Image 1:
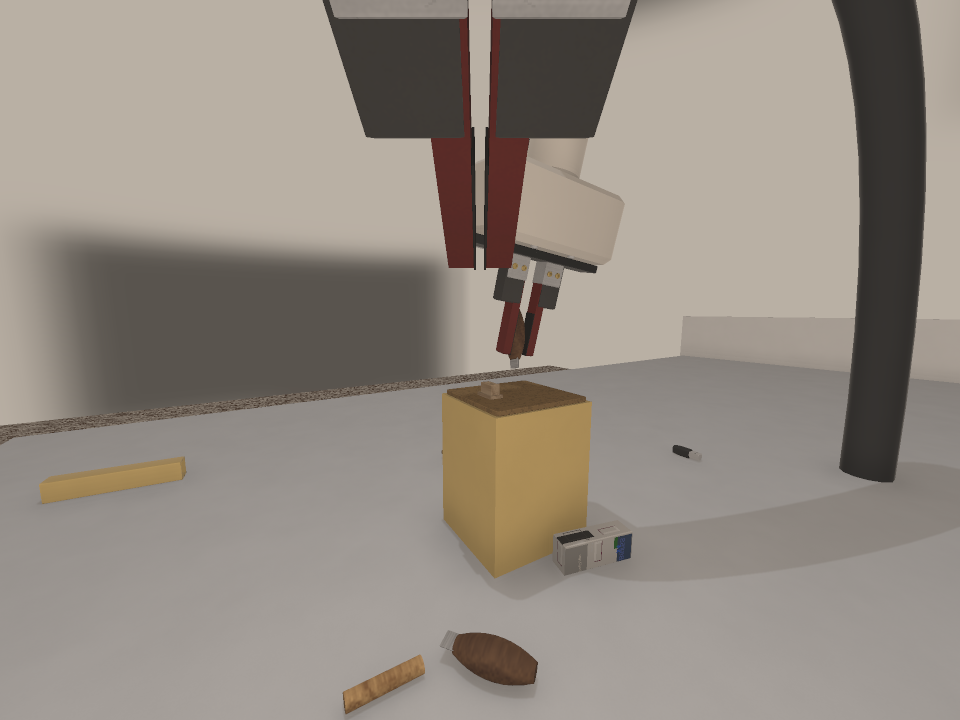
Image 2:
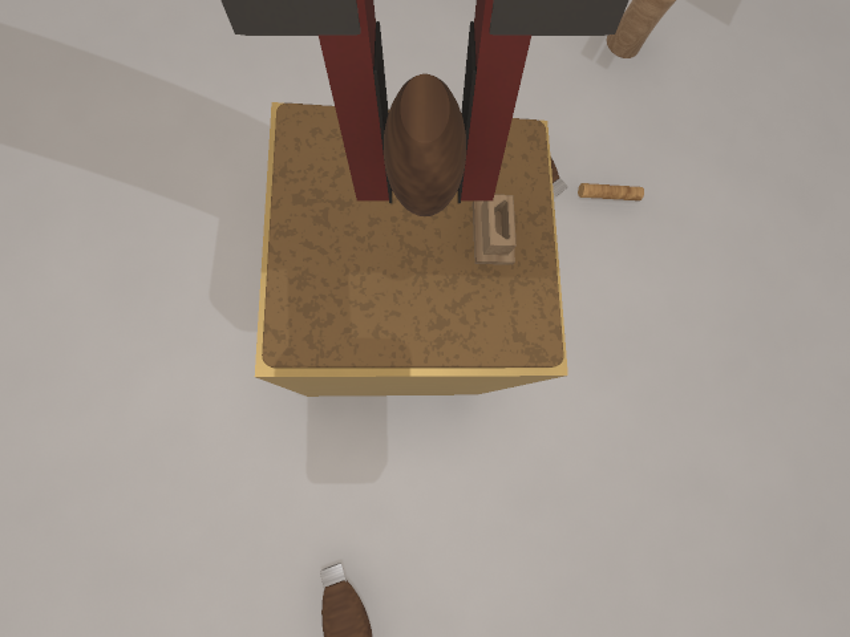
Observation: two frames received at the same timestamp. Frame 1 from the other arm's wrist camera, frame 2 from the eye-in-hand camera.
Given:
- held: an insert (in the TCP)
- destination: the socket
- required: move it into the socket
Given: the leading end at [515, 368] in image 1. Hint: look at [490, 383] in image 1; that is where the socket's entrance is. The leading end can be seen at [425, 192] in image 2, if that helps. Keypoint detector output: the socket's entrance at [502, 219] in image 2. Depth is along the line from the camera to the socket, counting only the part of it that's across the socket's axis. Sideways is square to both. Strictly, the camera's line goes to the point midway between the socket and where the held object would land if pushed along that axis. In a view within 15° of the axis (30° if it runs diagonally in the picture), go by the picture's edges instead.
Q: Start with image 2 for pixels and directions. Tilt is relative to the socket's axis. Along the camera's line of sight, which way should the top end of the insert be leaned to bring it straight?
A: Away from the camera
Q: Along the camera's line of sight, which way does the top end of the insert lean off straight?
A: Toward the camera
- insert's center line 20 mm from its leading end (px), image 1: [514, 343]
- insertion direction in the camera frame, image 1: [0.00, 0.99, 0.13]
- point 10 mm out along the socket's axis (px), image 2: [513, 202]
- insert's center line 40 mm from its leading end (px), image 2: [425, 133]
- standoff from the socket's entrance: 10.1 mm
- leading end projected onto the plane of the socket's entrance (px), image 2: [420, 210]
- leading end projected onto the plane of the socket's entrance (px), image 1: [515, 380]
